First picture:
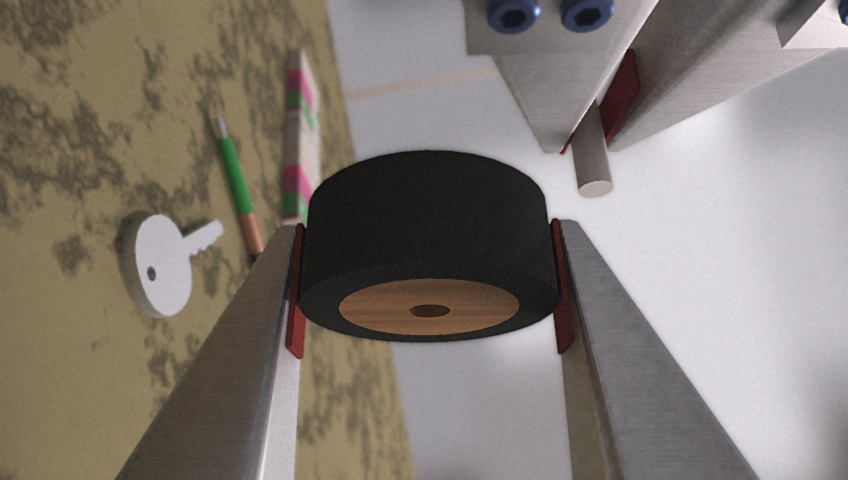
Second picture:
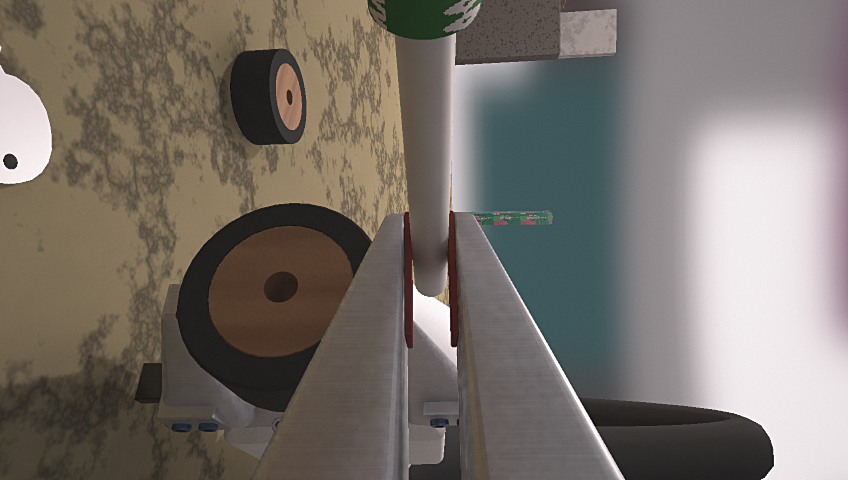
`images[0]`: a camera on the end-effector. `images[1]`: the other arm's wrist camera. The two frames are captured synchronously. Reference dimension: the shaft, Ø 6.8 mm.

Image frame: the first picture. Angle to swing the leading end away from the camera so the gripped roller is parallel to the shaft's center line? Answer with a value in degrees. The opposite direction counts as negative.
0

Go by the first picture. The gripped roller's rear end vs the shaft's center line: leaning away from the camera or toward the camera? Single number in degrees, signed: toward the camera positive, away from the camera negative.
0

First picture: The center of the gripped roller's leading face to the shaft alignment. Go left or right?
Right

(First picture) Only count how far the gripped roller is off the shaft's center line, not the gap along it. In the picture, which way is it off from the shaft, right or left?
left
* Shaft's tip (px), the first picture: (595, 189)
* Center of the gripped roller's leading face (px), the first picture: (427, 214)
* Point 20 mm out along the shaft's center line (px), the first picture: (613, 286)
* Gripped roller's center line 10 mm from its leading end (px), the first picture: (428, 262)
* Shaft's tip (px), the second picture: (430, 282)
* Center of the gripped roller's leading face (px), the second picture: (280, 286)
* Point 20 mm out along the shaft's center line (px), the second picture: (431, 317)
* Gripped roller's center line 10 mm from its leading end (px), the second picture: (291, 304)
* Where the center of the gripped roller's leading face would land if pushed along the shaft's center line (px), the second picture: (276, 279)
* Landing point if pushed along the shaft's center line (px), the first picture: (426, 197)
